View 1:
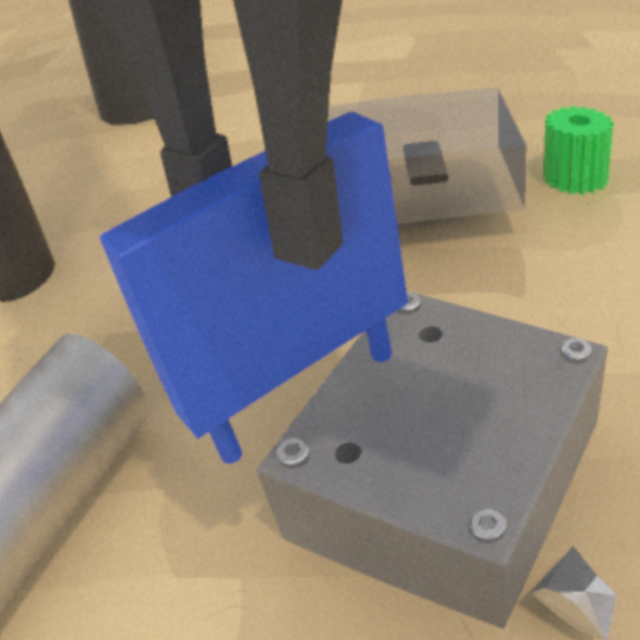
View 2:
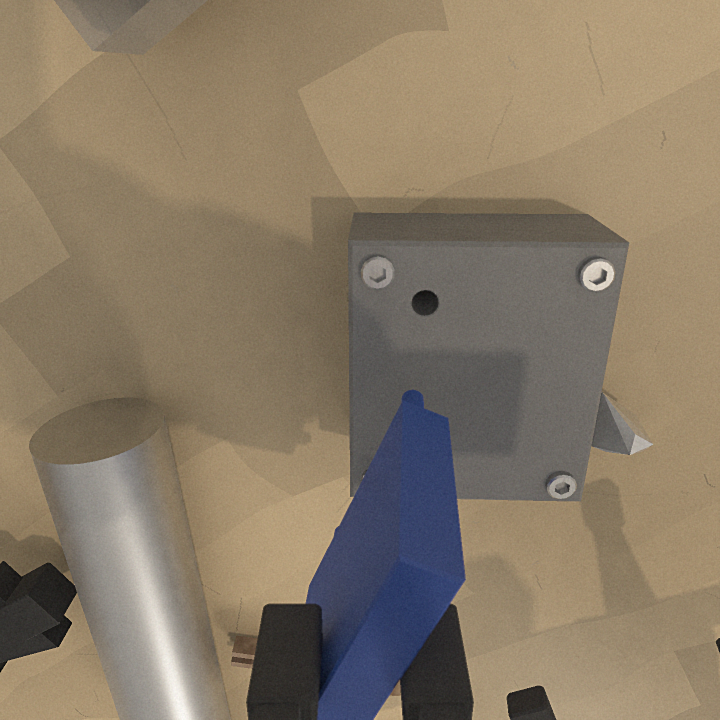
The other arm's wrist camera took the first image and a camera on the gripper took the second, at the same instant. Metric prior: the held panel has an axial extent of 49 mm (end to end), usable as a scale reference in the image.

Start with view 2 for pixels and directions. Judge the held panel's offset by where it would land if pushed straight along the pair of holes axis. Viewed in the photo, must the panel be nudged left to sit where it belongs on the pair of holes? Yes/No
No

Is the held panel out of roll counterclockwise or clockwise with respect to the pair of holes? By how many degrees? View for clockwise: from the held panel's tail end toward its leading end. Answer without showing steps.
22.1 degrees clockwise

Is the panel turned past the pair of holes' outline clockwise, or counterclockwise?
clockwise

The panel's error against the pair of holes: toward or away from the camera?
Away

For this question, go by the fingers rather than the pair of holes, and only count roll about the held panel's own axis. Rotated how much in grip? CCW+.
-22.1°
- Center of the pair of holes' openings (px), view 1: (391, 388)
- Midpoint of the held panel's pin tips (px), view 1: (309, 405)
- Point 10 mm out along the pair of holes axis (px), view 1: (386, 352)
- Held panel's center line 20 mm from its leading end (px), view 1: (285, 324)
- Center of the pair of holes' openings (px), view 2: (421, 386)
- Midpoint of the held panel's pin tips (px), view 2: (376, 468)
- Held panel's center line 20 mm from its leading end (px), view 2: (370, 535)
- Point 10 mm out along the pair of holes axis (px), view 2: (424, 411)
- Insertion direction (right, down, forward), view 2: [0.03, -0.42, 0.91]
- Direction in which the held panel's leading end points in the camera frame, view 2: [0.07, -0.42, 0.90]
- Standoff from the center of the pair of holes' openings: 7 mm
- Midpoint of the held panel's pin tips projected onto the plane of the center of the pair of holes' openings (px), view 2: (376, 449)
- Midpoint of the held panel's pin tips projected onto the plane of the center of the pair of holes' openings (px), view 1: (315, 428)

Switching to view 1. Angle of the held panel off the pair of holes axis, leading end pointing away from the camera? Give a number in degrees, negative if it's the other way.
-1.4
